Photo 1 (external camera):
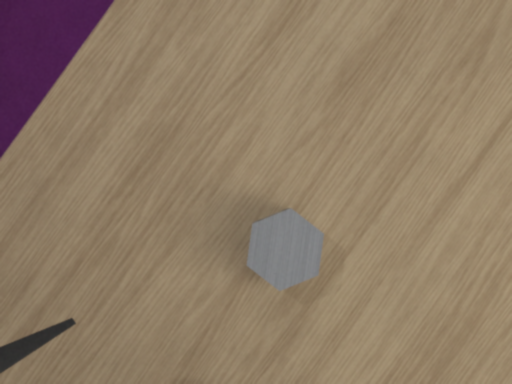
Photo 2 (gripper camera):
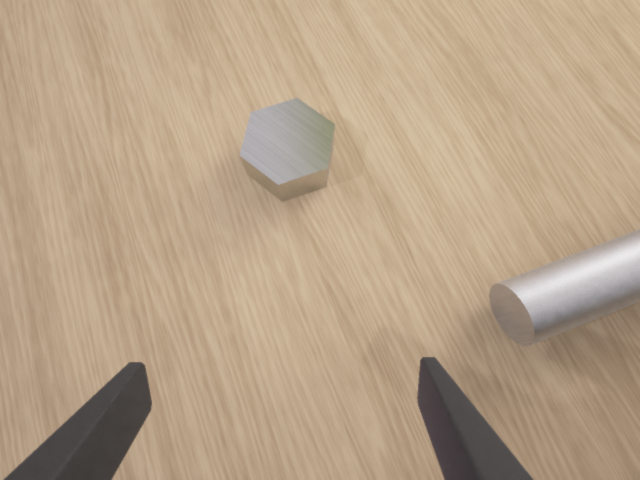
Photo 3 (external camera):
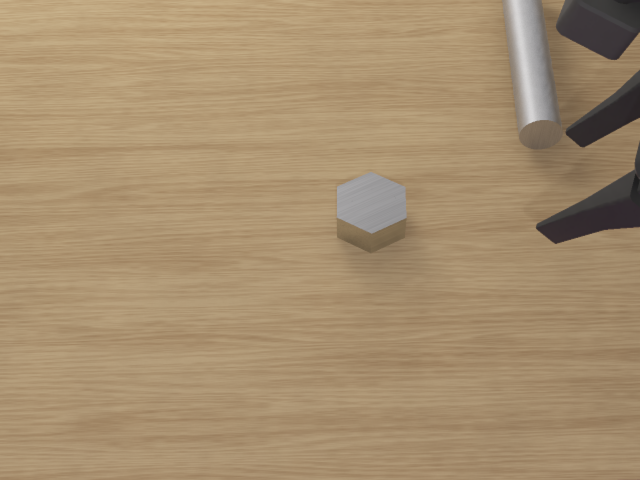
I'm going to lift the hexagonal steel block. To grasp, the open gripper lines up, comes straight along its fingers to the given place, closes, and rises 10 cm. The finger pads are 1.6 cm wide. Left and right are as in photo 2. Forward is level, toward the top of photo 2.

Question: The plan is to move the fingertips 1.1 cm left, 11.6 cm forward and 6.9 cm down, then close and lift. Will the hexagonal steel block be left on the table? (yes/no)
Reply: no

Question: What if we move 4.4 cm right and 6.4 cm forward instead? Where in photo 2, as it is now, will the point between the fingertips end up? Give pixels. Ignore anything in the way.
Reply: [423, 172]

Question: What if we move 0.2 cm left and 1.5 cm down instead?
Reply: [281, 378]
